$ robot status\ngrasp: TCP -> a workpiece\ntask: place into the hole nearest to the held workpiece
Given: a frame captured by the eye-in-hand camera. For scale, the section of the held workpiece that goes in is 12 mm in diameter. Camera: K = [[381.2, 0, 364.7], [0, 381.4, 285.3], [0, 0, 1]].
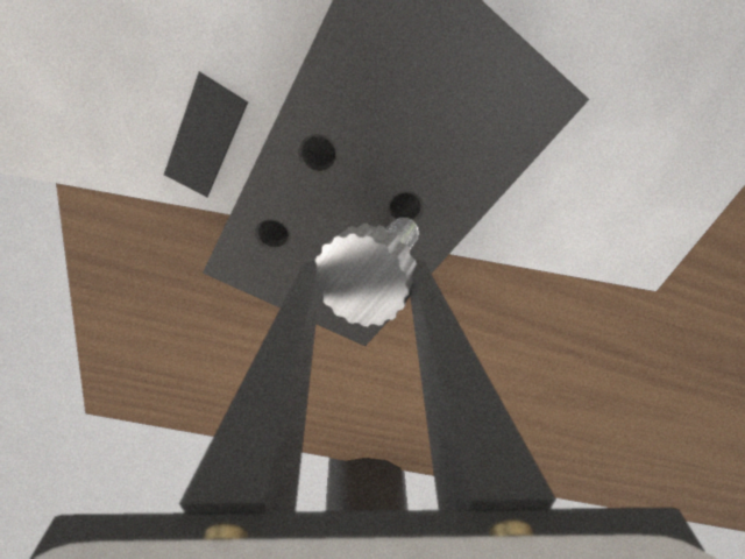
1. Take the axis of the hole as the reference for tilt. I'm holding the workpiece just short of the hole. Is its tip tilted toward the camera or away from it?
Away from the camera.
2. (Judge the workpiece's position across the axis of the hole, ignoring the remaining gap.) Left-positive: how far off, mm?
2 mm
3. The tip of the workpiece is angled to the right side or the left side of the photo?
It is angled to the right side.
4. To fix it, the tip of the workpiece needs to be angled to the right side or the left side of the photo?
It needs to be angled to the left side.
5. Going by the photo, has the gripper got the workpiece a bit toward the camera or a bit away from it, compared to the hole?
A bit away from the camera, 7 mm.
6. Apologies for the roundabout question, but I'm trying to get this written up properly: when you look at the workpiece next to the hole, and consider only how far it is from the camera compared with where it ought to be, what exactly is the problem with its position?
It's too far from the camera
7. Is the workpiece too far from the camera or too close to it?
Too far from the camera, by 7 mm.
